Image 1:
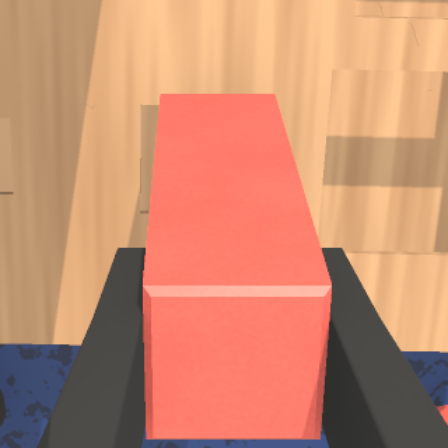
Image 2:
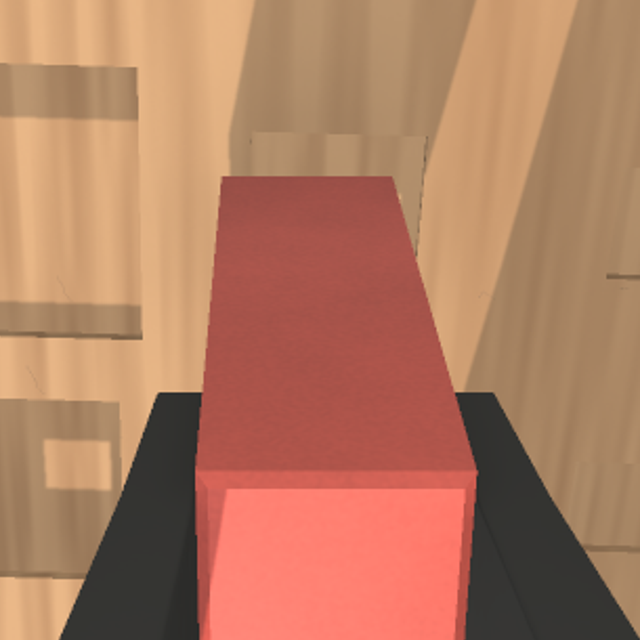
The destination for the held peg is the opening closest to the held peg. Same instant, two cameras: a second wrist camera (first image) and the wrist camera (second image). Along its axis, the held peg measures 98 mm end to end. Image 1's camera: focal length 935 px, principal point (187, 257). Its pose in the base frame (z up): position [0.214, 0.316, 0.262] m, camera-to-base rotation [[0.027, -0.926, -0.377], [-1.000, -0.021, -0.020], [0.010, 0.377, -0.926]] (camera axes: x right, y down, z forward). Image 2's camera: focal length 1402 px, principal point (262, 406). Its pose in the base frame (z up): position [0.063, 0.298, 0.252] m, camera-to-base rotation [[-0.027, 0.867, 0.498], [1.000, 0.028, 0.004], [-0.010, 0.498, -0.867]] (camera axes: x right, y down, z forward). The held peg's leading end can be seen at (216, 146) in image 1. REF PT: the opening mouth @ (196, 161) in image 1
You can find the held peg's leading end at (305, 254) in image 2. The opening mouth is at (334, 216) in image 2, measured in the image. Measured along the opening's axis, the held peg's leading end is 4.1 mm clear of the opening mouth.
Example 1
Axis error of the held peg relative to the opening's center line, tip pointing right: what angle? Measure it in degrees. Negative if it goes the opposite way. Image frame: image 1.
1.0
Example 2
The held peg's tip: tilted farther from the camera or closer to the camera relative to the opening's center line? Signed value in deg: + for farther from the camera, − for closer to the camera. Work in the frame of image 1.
-3.8
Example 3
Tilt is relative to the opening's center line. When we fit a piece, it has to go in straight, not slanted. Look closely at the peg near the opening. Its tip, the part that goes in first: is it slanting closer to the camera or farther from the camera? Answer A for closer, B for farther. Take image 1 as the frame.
A
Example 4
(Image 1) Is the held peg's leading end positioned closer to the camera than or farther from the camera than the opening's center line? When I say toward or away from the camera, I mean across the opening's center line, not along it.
closer
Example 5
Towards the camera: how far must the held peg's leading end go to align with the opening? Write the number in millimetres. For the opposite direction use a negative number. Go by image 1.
-4
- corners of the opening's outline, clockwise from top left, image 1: (140, 104), (255, 107), (249, 215), (139, 213)
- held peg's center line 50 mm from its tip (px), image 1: (223, 232)
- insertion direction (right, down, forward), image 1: [-0.01, -0.38, 0.93]
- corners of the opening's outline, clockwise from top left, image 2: (251, 131), (427, 136), (413, 296), (247, 291)
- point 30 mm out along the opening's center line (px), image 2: (342, 296)
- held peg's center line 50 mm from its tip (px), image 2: (316, 387)
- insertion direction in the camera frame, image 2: [0.01, -0.50, 0.87]
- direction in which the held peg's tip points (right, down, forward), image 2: [0.00, -0.44, 0.90]
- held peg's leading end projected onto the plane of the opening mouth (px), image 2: (305, 244)
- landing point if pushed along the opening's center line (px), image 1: (215, 141)
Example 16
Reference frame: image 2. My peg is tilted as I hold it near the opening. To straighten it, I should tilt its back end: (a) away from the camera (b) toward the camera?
a
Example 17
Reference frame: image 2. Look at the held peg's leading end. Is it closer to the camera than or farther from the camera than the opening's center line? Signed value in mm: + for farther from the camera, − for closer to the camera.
5
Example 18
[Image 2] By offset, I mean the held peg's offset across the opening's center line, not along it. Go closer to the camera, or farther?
Closer.
